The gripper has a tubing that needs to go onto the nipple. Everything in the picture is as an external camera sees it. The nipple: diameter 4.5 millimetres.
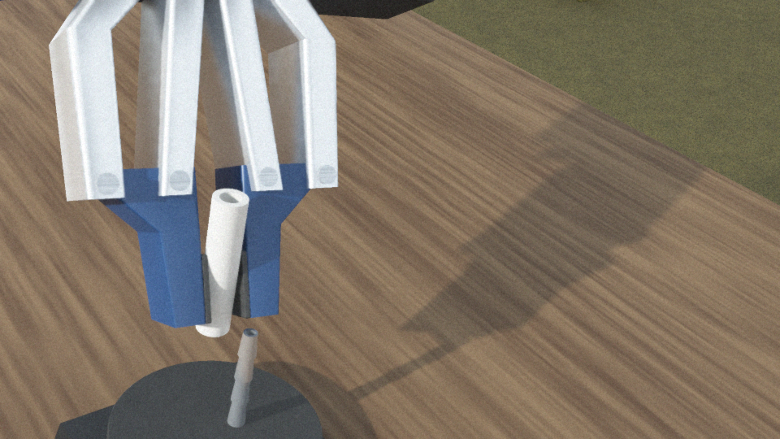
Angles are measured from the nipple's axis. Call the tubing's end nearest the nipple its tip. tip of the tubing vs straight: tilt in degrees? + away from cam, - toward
+2°
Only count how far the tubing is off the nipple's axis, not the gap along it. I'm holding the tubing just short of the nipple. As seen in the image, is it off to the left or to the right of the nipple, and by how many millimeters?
To the left, 9.0 mm
